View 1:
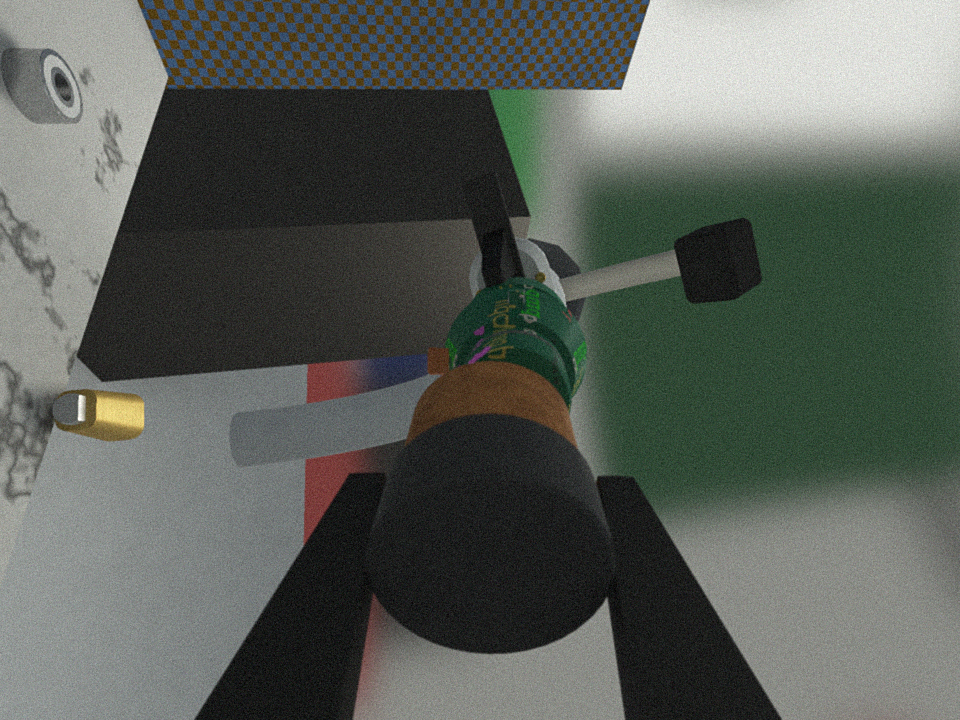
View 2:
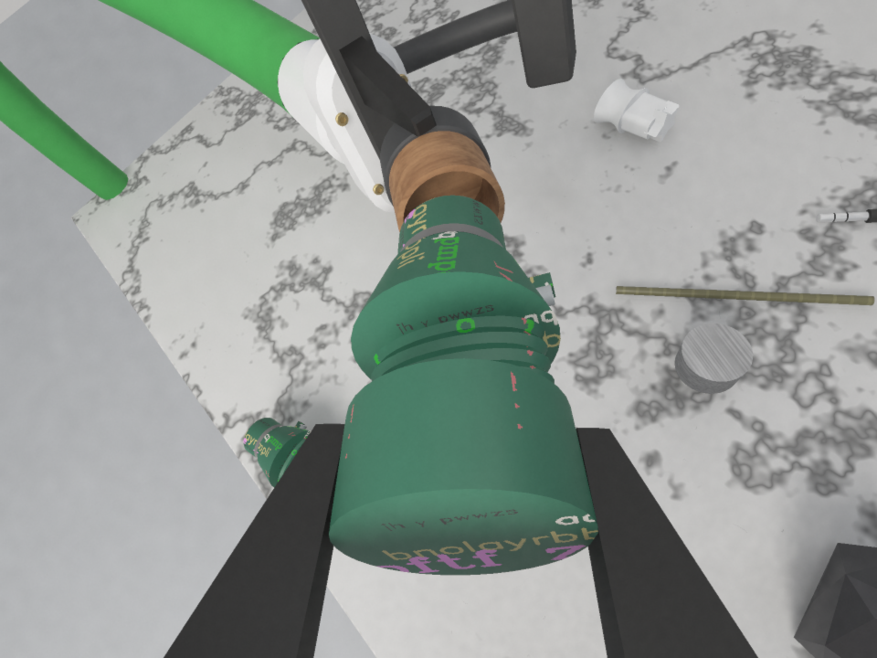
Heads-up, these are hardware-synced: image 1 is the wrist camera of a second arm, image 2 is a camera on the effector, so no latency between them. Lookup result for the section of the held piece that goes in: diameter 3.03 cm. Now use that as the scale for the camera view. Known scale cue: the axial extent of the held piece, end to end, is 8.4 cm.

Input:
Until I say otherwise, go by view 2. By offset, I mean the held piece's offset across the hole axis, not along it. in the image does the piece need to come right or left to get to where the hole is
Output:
right
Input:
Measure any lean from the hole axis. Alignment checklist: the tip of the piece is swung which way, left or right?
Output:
right
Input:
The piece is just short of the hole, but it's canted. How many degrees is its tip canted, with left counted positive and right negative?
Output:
-10°
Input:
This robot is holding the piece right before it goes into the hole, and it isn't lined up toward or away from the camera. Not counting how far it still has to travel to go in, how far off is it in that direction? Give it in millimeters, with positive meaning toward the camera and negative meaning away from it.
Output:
+5 mm
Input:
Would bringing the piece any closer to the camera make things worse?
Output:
Yes
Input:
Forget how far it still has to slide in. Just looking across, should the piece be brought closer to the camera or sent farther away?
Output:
farther away
